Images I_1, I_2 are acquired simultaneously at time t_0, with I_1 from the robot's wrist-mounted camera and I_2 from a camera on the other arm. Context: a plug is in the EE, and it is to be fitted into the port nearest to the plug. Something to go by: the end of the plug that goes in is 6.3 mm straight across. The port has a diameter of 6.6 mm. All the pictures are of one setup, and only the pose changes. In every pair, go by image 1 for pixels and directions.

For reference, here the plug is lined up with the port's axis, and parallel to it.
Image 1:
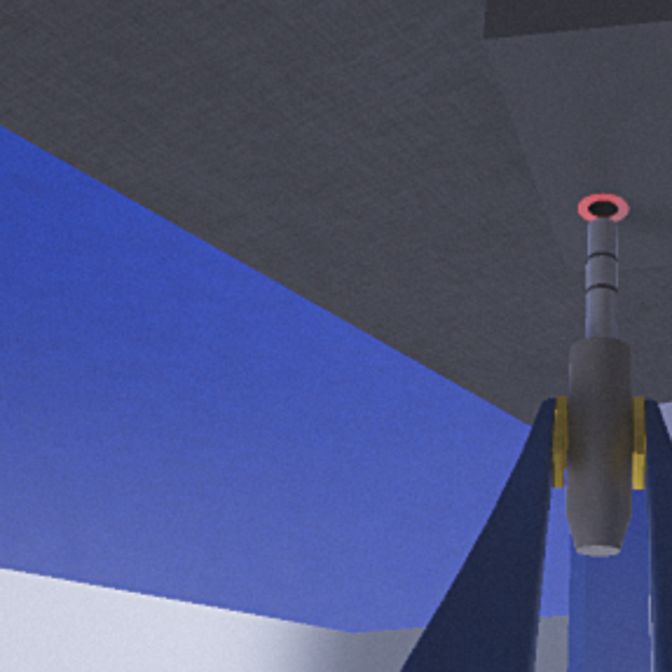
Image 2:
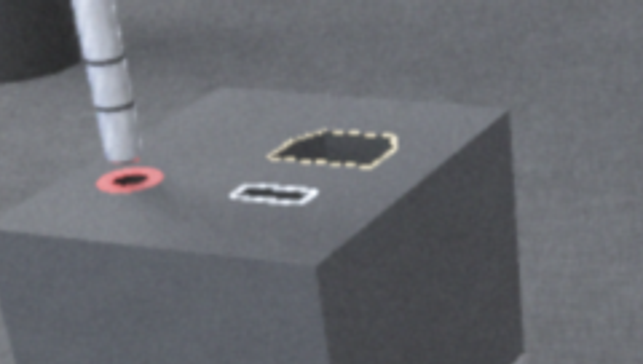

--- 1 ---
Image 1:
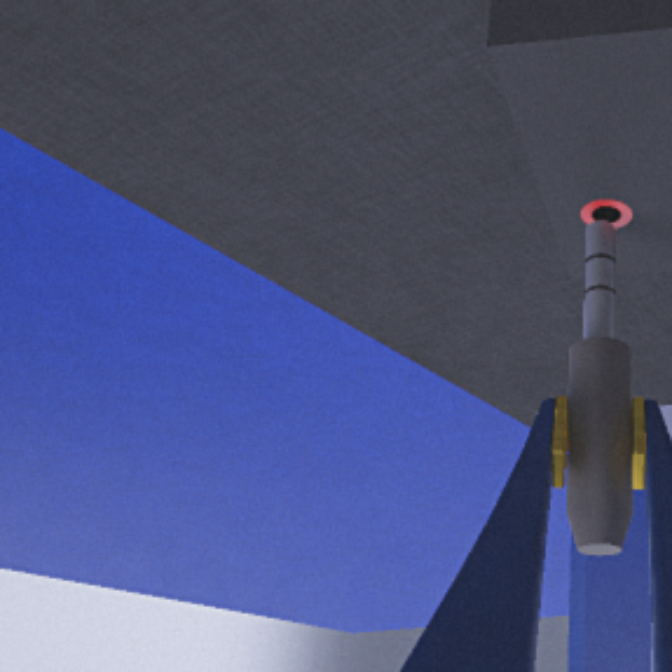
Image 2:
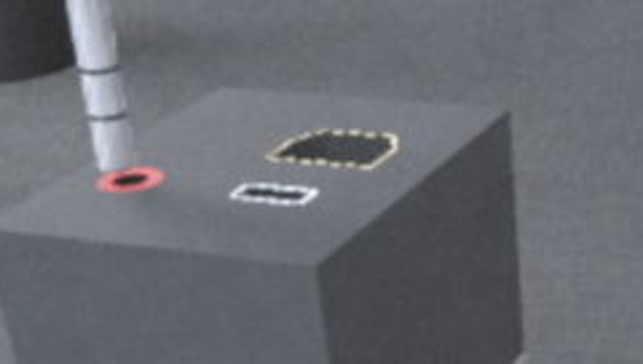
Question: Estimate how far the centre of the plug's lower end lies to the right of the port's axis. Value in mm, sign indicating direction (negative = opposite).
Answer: -1
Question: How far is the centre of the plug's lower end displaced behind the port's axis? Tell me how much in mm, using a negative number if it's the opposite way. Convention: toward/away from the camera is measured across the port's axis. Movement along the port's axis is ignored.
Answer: 1
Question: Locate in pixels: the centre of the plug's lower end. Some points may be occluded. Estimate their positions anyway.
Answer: [600, 225]

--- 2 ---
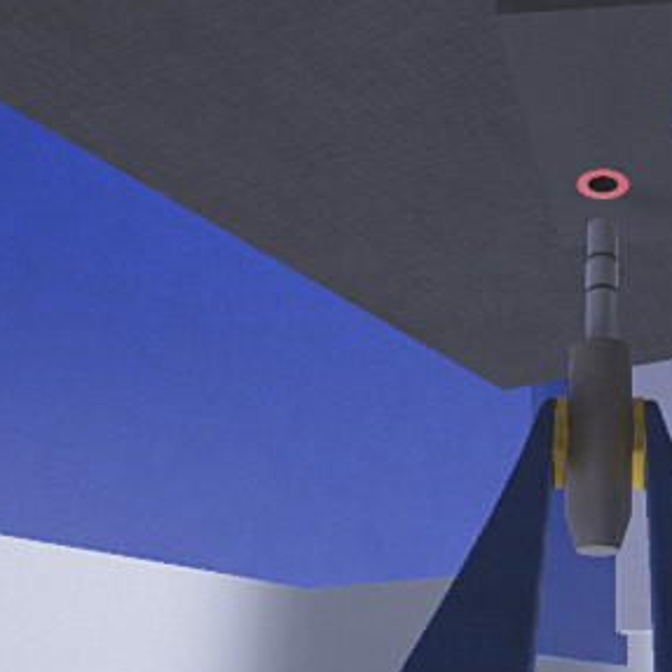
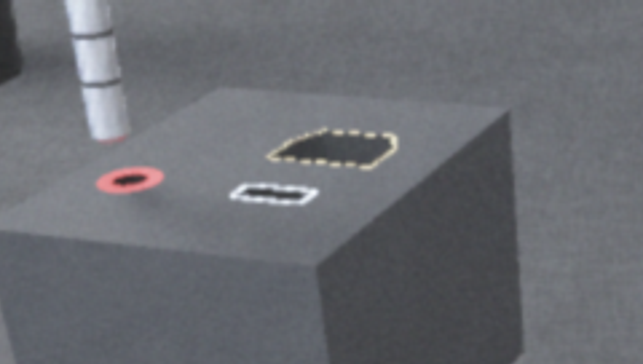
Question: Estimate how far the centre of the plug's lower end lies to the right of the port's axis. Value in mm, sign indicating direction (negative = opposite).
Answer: 0
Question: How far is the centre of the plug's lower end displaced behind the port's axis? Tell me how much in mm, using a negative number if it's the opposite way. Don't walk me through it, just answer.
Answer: 2
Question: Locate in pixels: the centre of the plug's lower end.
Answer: [603, 222]

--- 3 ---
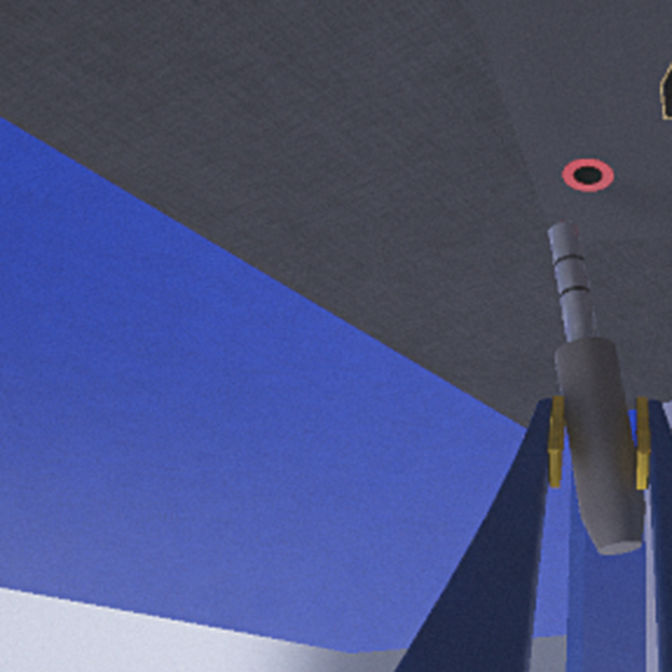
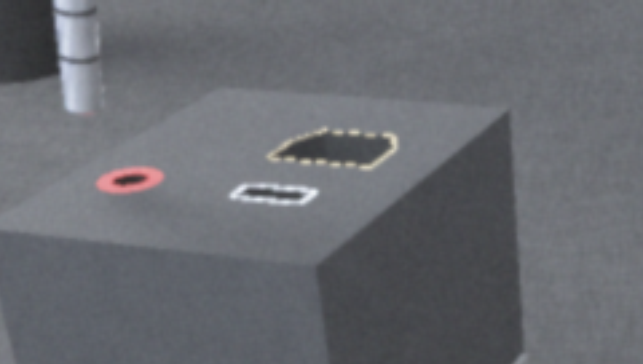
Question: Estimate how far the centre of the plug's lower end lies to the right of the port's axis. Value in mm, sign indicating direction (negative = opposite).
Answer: -5
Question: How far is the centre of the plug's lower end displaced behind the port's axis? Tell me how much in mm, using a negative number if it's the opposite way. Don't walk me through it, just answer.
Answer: 2
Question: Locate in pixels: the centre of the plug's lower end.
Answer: [563, 226]
